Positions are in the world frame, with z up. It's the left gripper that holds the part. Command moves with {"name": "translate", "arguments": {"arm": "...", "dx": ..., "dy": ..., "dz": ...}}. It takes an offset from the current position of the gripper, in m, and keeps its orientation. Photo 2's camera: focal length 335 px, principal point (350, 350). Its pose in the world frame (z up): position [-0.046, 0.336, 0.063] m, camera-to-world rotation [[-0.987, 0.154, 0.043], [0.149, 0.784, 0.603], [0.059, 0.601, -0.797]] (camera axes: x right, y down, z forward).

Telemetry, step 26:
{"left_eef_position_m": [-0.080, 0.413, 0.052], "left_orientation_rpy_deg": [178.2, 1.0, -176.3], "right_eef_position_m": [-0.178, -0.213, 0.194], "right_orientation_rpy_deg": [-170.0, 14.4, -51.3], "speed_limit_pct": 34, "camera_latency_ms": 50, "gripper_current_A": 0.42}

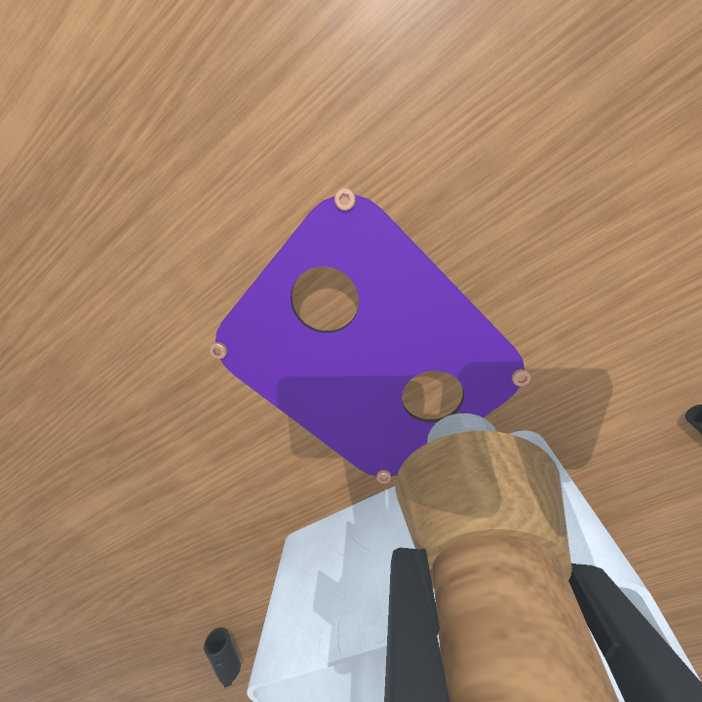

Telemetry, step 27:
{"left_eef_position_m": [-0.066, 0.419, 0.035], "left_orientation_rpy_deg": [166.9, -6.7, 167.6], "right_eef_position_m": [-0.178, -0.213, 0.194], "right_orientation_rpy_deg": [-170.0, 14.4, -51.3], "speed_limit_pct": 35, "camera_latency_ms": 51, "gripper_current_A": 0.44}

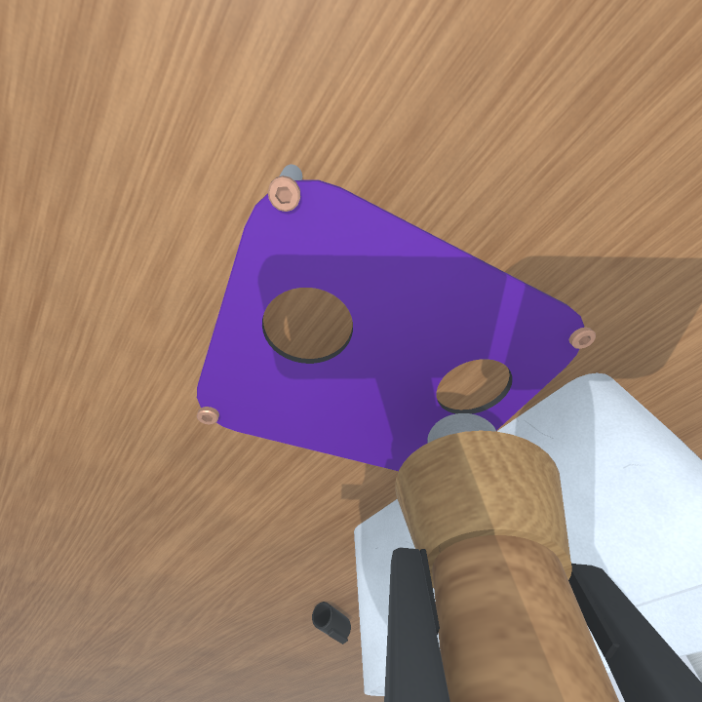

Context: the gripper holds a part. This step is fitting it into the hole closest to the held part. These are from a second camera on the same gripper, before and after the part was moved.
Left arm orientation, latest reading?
[166.9, -6.7, 167.6]
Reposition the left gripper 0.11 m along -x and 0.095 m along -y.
{"name": "translate", "arguments": {"arm": "left", "dx": -0.110, "dy": -0.095, "dz": 0.000}}
